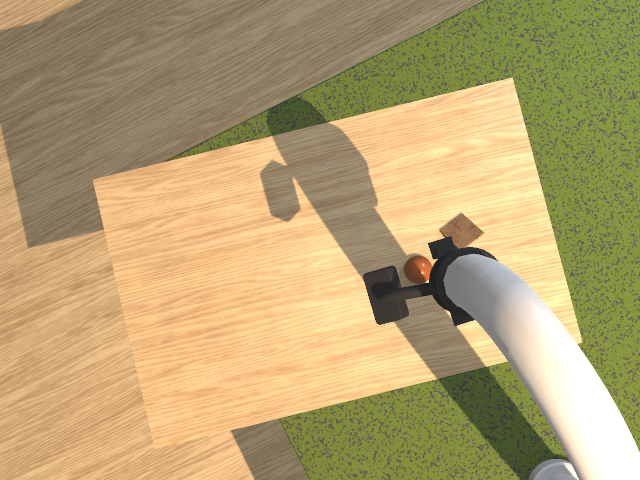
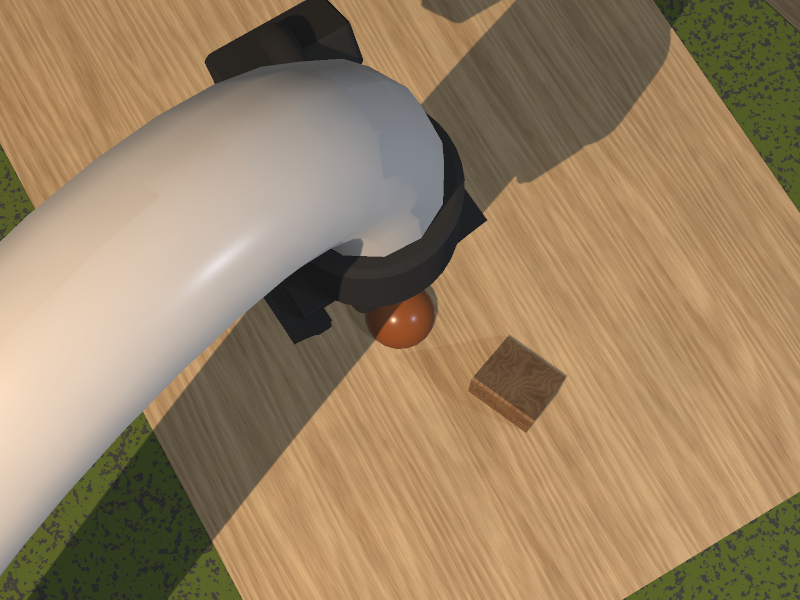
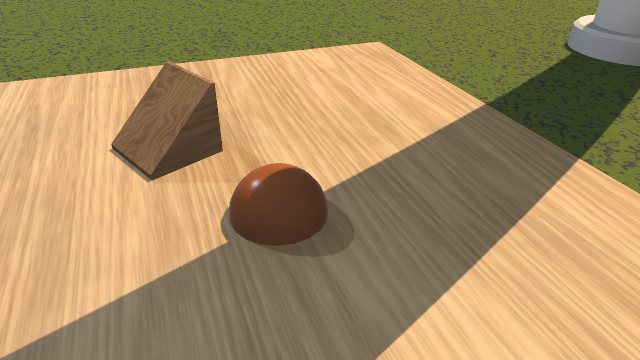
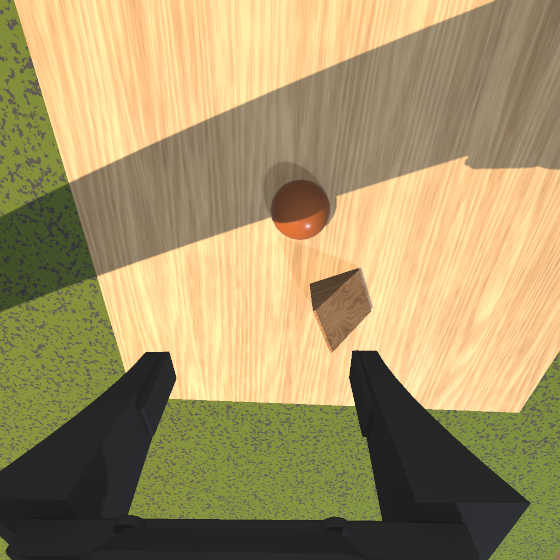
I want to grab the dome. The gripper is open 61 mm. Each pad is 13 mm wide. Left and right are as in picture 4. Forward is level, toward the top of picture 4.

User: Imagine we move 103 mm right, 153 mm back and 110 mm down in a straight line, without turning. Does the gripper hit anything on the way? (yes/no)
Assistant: no
